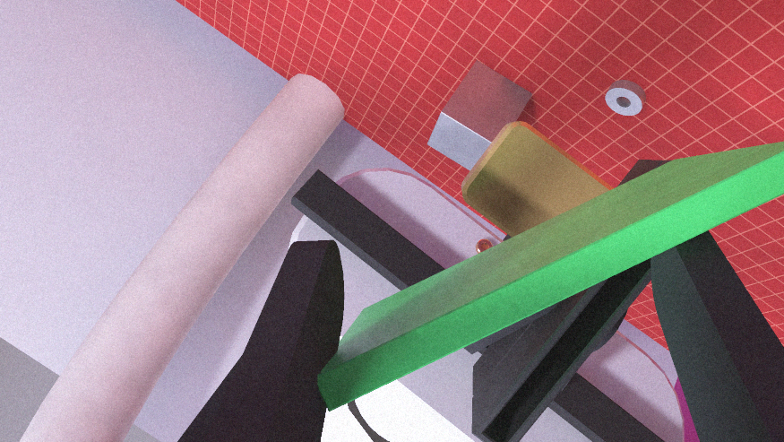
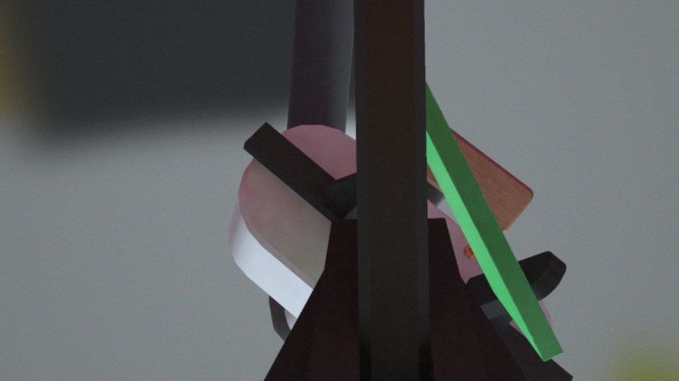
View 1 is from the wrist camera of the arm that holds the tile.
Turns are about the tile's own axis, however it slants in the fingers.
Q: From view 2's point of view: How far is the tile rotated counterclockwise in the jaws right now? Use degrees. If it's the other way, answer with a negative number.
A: -23
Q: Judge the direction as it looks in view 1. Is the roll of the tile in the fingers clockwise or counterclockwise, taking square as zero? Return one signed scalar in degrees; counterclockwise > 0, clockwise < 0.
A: 23
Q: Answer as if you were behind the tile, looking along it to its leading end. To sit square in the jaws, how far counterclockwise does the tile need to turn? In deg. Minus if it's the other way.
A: -23
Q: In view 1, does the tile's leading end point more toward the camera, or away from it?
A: Away
